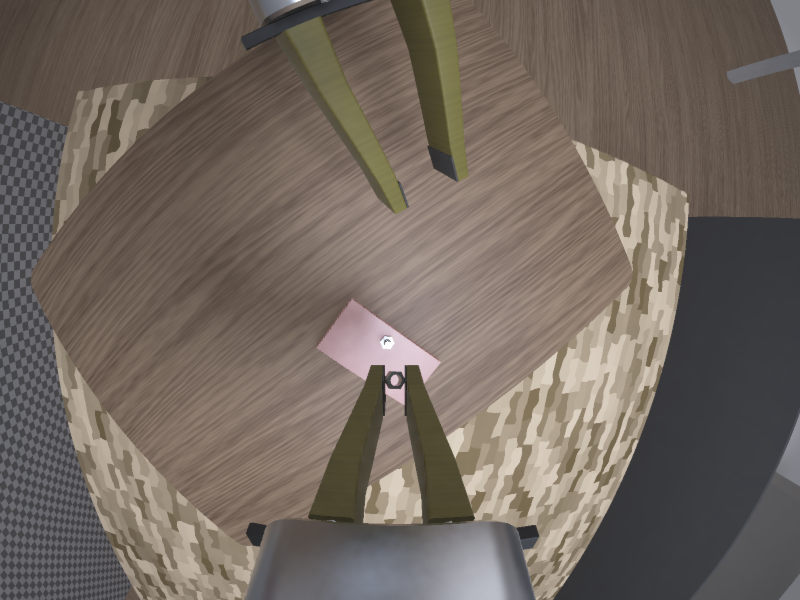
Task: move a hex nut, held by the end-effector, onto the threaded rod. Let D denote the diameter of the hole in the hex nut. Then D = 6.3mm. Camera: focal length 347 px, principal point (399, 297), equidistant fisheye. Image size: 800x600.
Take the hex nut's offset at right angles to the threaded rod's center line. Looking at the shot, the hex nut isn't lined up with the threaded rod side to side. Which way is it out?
Left
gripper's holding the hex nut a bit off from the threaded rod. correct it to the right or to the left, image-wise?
to the right
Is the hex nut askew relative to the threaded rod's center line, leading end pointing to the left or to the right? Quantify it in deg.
Can't tell exactly from this view: probably between 24 degrees left and 11 degrees right. I'd look again from closer, or from another side.
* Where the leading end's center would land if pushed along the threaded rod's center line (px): (379, 341)
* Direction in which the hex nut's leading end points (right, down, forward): [-0.35, 0.16, 0.92]
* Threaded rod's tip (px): (388, 345)
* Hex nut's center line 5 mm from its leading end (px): (396, 380)
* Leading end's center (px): (393, 379)
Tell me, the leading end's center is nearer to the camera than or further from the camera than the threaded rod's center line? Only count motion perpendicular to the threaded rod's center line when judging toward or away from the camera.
Nearer
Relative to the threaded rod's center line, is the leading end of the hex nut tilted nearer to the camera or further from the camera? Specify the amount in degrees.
Unclear from this view: somewhere between 8 degrees further and 45 degrees further. A closer look or another angle would help.
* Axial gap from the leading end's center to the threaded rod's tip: 75.7 mm
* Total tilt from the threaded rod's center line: 22 degrees
